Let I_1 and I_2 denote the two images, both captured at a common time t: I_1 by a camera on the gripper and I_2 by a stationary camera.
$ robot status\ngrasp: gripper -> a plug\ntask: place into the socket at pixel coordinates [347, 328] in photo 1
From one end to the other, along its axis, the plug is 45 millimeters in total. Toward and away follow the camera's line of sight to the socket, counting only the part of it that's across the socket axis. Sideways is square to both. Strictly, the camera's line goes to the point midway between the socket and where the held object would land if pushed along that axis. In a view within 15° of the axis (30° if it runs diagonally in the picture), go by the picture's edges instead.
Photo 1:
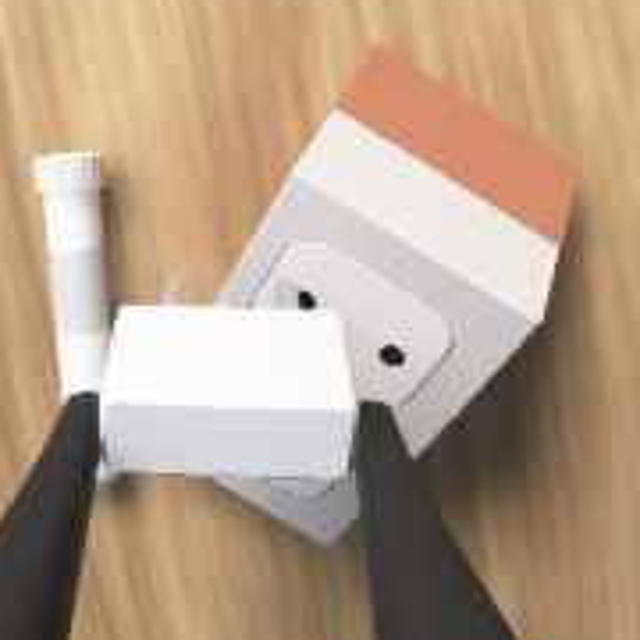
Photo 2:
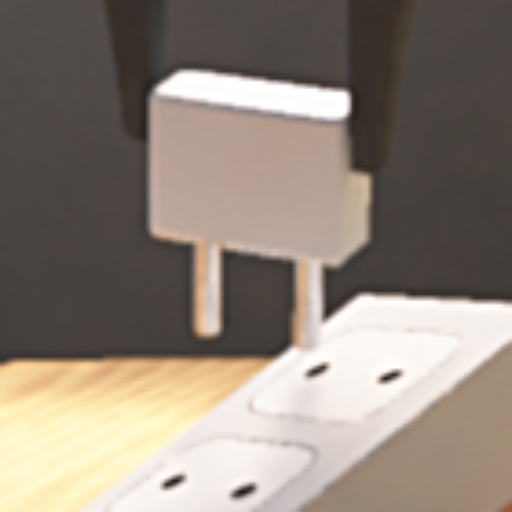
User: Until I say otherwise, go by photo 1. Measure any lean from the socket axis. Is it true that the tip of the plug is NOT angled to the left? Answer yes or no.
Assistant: no

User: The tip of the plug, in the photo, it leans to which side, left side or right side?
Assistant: left

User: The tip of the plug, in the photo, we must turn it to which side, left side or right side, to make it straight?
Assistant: right

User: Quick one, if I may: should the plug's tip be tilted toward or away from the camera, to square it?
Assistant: Toward

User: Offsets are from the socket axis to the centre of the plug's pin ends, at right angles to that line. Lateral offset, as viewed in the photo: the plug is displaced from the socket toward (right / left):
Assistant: Left

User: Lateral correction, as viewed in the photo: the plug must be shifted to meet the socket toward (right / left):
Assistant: Right

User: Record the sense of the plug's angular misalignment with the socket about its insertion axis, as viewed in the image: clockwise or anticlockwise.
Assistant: anticlockwise

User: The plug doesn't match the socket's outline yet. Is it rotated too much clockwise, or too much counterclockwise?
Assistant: It's rotated too much counterclockwise.
